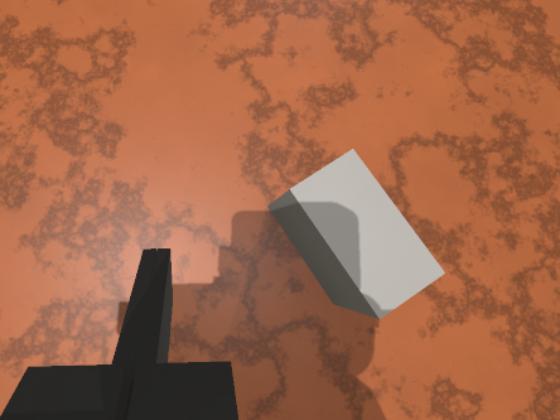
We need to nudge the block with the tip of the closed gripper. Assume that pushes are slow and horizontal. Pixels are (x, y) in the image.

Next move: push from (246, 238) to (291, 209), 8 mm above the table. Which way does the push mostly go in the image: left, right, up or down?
right

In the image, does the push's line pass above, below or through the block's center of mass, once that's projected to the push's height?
Above it

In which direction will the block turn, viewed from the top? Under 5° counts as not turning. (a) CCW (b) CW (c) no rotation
b
